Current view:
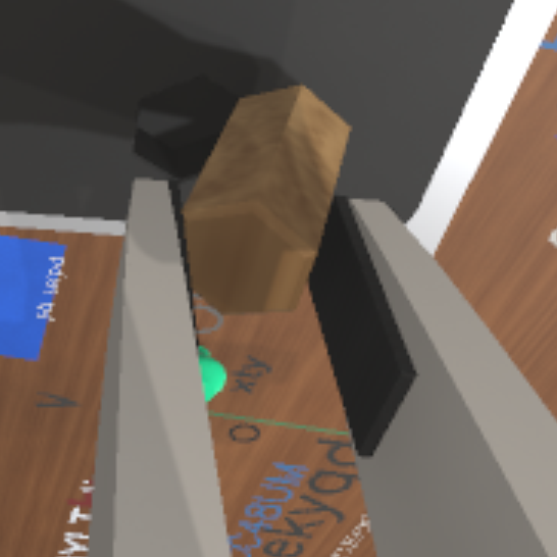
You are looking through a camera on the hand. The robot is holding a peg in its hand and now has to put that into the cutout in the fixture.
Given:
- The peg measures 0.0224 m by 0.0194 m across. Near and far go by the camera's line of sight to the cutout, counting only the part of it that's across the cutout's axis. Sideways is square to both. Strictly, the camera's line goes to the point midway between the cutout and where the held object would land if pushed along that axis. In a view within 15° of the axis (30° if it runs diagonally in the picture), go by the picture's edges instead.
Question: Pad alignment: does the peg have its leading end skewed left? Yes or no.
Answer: no
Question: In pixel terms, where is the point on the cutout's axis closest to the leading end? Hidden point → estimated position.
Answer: (193, 148)
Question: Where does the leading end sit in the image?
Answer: (286, 136)
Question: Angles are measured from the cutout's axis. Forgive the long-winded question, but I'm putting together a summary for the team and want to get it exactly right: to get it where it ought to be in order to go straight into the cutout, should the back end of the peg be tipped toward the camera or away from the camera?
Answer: Away
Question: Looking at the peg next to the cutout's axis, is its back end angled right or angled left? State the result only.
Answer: left
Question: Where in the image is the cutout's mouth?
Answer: (190, 131)
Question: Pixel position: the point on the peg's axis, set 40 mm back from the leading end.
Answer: (238, 261)
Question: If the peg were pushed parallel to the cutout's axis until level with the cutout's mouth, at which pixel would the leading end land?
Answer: (280, 119)
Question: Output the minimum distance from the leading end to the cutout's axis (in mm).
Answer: 16.7 mm
